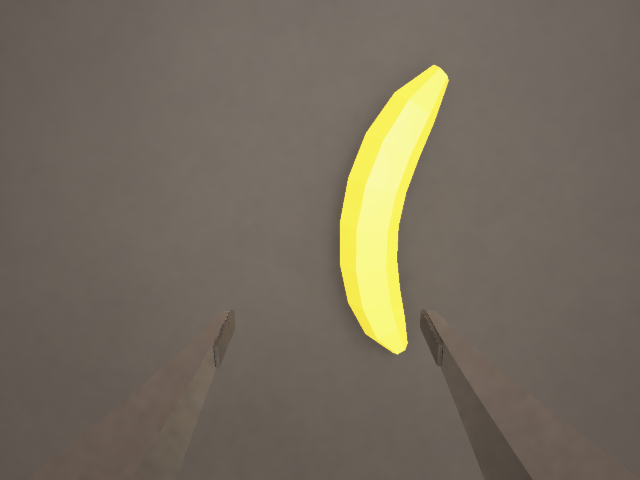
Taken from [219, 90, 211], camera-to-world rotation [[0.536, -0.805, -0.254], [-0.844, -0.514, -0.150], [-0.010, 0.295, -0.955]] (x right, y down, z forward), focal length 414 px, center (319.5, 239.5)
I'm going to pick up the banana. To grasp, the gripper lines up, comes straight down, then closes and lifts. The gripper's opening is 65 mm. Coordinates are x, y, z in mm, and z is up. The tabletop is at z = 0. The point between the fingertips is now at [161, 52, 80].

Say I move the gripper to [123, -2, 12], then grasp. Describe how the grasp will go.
The fingers miss it, and close on air.

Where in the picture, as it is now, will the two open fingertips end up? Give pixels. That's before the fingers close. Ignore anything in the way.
[312, 360] and [430, 359]

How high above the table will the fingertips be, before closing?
12 mm
